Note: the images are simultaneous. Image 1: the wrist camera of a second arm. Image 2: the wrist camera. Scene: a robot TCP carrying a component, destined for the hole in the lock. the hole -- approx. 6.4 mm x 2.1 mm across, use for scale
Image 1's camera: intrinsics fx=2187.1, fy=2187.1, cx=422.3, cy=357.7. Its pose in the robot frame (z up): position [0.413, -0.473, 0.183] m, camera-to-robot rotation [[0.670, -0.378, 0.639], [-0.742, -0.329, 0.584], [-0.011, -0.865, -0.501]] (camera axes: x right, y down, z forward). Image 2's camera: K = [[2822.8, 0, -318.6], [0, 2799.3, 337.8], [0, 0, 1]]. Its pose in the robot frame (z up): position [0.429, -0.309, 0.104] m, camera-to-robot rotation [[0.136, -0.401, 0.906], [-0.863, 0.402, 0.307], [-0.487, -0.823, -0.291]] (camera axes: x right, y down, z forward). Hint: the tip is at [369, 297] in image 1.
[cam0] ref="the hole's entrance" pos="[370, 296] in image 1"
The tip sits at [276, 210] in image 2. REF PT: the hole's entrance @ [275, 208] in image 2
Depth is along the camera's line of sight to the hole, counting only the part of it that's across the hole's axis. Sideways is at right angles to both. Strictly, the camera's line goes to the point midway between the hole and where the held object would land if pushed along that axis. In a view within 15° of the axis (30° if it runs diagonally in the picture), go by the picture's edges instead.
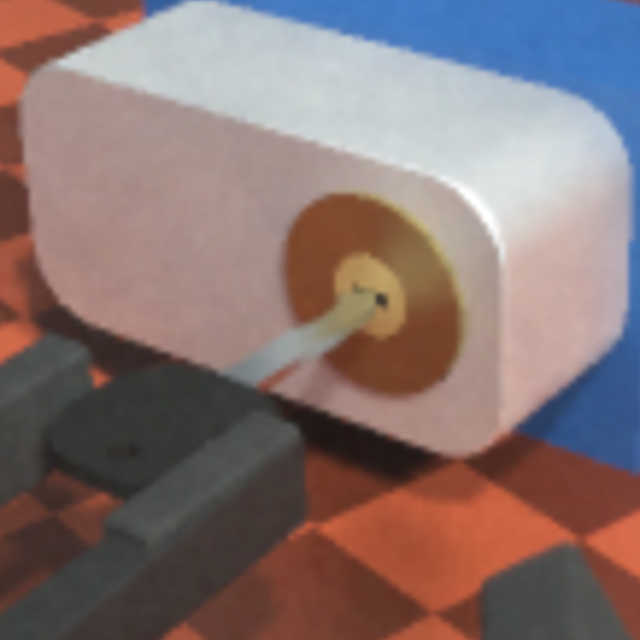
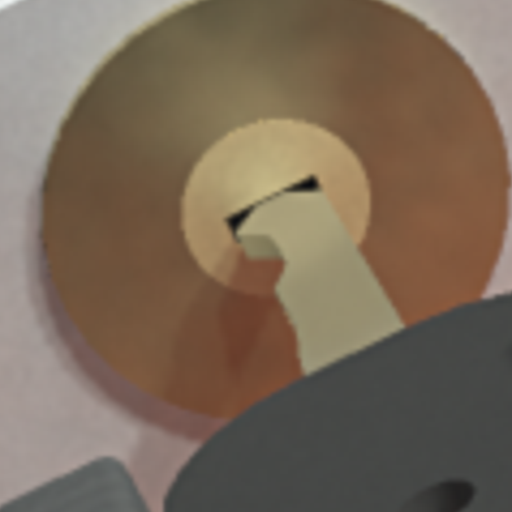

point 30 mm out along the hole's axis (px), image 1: [231, 388]
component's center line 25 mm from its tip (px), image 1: [255, 373]
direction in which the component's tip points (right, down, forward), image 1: [0.58, -0.41, 0.70]
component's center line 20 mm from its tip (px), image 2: [332, 314]
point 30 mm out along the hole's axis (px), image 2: [364, 373]
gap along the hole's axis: 0.2 mm
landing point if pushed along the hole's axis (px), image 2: [276, 209]
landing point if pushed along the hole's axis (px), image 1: [370, 296]
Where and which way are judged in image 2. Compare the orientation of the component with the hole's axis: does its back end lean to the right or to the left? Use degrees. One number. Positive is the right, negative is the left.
0
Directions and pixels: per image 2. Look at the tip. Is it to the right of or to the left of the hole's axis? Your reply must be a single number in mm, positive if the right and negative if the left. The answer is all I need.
0.0
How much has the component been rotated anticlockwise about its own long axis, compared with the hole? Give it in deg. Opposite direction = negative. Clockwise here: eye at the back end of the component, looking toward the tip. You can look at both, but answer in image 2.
0
